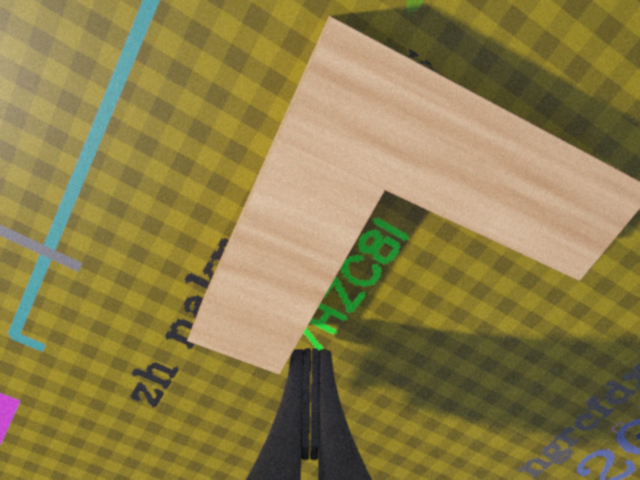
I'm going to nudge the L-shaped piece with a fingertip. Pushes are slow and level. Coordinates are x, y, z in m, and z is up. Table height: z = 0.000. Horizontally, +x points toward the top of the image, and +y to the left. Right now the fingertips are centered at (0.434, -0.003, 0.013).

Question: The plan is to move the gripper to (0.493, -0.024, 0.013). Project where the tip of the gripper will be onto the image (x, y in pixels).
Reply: (397, 158)

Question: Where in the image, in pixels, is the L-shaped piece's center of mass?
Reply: (379, 195)

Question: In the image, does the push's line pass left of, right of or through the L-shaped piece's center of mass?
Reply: Through it

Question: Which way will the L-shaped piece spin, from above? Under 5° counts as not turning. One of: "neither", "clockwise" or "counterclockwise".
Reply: neither

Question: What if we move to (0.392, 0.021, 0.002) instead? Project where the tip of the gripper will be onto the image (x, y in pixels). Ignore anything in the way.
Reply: (245, 431)

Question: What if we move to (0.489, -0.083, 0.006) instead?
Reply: (624, 168)
